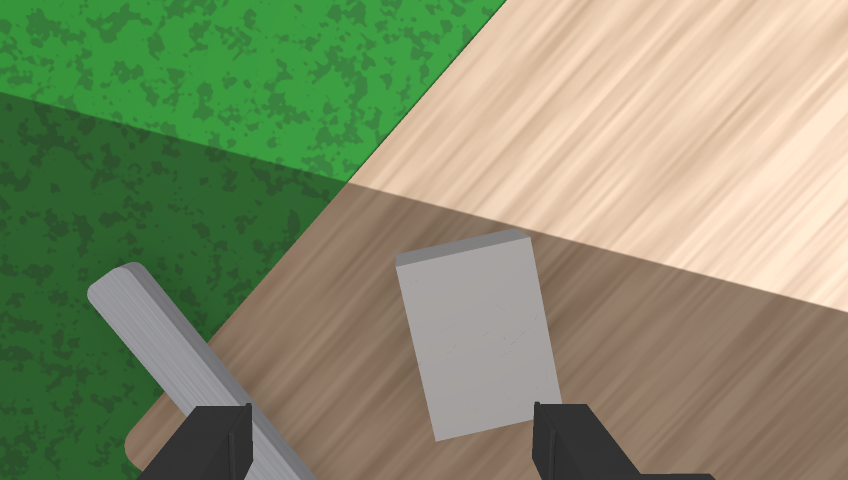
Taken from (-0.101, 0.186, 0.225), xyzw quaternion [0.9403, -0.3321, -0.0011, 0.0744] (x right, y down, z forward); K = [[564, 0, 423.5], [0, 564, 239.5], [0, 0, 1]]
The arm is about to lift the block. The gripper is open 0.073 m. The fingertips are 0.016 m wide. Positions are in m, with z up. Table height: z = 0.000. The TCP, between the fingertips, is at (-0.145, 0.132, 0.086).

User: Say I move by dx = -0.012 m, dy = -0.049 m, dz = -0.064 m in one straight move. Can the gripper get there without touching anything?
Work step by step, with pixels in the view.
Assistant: Path of the gripper's tip: (394, 430) to (449, 462)
Height above the table: 0.086 m to 0.022 m
Nothing is in the way.
Answer: Yes

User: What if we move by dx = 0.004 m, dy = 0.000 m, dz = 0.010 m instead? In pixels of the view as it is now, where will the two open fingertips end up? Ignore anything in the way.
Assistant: (254, 442) and (554, 439)
